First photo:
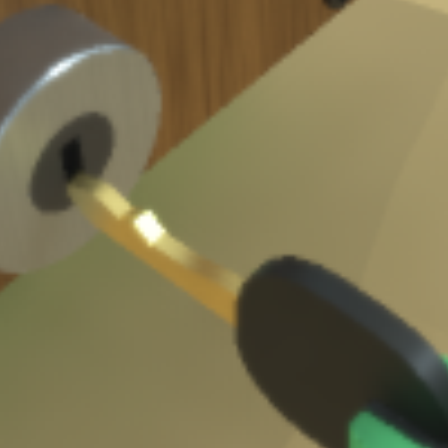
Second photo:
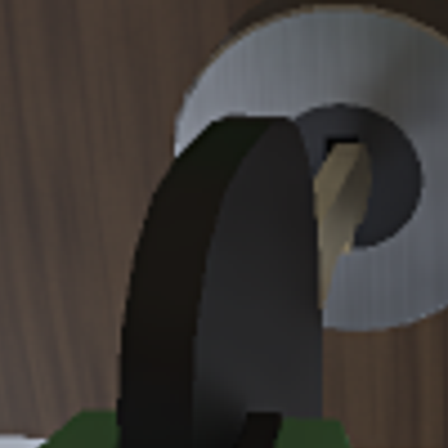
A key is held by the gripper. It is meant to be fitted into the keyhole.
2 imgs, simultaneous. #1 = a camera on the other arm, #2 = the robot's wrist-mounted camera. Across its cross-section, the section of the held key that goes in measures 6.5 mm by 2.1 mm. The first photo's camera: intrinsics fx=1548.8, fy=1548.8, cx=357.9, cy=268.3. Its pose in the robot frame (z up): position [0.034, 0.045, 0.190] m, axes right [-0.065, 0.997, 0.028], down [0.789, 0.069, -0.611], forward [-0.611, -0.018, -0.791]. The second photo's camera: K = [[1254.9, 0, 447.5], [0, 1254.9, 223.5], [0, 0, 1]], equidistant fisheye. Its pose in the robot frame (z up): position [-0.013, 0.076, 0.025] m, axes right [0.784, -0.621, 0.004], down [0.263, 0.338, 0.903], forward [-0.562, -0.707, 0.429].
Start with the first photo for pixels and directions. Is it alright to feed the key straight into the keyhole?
No. Tilt the key's rear end 6° towards the camera, pivoting on its tip. Move the key 1.7 mm up in the image. Then push it straight in.
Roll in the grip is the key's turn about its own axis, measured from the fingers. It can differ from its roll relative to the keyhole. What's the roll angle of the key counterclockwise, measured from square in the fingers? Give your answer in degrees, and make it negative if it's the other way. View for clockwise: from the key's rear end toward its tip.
0
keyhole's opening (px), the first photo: [72, 163]
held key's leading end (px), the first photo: [74, 183]
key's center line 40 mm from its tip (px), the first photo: [368, 394]
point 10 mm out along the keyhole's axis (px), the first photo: [139, 209]
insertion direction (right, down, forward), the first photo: [-0.78, -0.51, 0.37]
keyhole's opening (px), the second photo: [343, 178]
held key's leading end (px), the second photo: [357, 172]
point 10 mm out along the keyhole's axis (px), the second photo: [325, 234]
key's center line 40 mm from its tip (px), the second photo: [229, 427]
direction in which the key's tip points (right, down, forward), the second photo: [0.09, -0.34, 0.94]
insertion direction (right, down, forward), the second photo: [0.05, -0.43, 0.90]
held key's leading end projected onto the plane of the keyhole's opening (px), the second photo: [359, 165]
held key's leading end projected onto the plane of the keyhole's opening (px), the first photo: [65, 177]
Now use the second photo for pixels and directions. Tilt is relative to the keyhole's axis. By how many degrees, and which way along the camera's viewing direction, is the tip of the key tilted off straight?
4° away from the camera
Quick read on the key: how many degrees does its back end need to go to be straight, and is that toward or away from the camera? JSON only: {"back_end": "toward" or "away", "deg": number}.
{"back_end": "away", "deg": 4}
